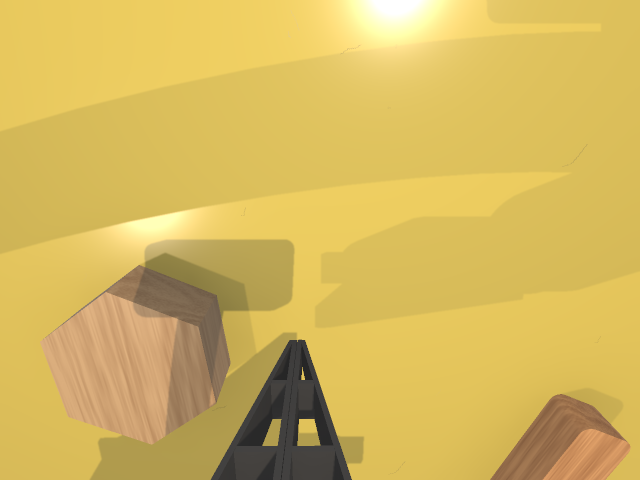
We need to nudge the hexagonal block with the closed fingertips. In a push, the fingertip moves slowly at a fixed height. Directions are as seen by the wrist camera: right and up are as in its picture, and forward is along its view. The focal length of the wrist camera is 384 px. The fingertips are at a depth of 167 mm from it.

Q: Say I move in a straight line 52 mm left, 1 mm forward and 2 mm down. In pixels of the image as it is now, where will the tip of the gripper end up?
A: (178, 356)

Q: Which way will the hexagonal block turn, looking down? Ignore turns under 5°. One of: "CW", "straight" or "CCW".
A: straight
